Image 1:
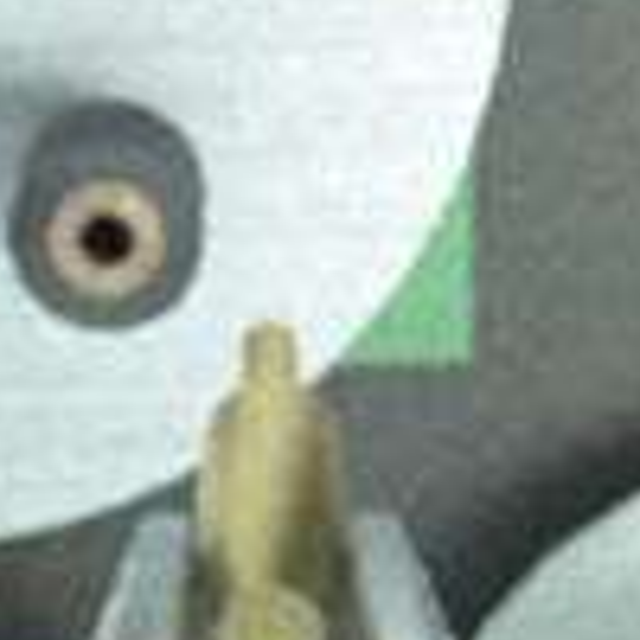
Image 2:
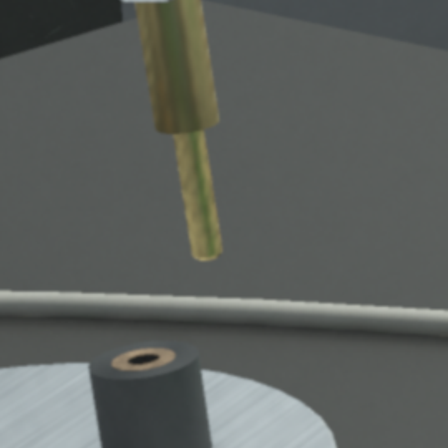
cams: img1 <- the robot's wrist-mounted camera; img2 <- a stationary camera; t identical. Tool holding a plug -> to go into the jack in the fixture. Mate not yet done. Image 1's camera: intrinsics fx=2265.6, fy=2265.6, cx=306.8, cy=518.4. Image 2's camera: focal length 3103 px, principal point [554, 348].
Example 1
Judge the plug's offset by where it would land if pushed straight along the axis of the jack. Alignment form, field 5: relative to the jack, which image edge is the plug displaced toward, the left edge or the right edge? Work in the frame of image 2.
Right edge

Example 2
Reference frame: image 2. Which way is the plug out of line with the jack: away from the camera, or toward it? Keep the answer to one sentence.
It is out of line away from the camera.

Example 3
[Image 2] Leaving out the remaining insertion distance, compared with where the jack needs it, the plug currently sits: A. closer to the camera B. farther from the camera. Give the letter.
B

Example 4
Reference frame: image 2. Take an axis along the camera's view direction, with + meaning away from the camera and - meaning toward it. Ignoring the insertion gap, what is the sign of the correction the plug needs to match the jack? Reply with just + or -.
-
